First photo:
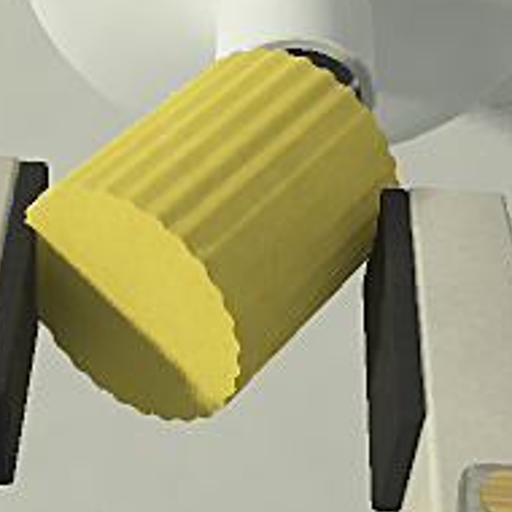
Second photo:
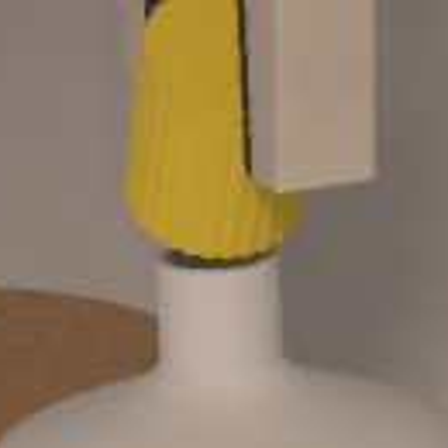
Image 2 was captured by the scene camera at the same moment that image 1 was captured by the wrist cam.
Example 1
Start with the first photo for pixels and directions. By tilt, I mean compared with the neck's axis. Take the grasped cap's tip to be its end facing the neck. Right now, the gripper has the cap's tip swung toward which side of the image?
Right
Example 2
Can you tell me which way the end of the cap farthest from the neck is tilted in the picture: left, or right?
Left
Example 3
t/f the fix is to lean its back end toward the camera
false
